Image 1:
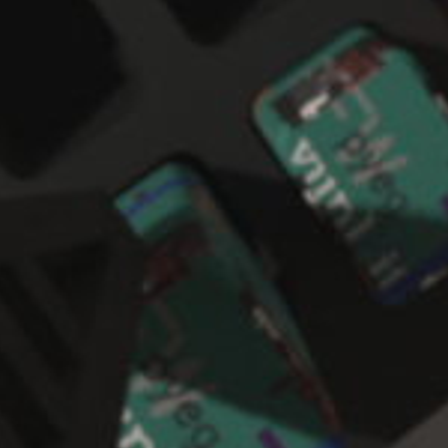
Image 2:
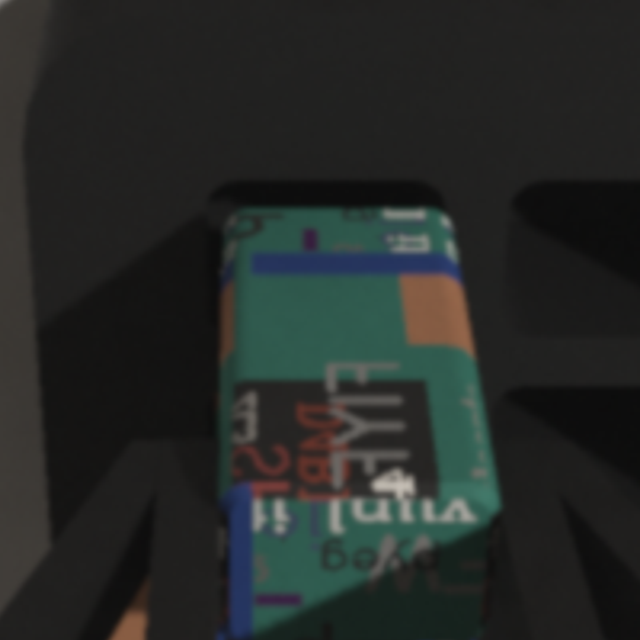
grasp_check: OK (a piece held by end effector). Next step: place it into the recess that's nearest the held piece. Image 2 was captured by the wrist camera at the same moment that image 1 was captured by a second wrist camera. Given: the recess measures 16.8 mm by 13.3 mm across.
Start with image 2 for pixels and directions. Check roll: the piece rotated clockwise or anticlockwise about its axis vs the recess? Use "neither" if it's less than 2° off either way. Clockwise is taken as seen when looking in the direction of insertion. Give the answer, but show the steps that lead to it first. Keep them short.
Across its tip, its midline runs from (233, 277) to (438, 277)
Matched to the recess, that would run from (233, 277) to (438, 277)
So it's rolled about 0°
So: neither
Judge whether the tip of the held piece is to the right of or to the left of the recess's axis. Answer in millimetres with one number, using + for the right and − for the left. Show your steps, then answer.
Tip at (335, 277), recess at (324, 261)
Gap along the axis ≈ 2.7 mm
Pushed straight in, it lands at (334, 255)
Its miss has a component of 10.7 px to the right
Scale that way ≈ 14.16 px/mm
Offset = 10.7 / 14.16 = 0.8 mm
So: 0.8
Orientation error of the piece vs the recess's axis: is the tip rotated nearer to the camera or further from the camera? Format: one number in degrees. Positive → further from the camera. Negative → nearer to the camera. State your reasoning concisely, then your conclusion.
If it were straight, the piece would be seen about 34° from end-on
It's seen about 34° from end-on
Its rear end leans 34 - 34 = 0°
So: 0
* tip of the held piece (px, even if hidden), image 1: (174, 280)
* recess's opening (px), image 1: (181, 275)
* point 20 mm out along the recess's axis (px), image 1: (202, 353)
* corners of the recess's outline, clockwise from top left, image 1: (50, 239), (189, 138), (311, 312), (173, 414)
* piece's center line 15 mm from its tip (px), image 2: (345, 413)
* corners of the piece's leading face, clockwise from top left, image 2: (233, 211), (442, 211), (434, 340), (234, 340)
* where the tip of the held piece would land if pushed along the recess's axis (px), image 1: (171, 271)
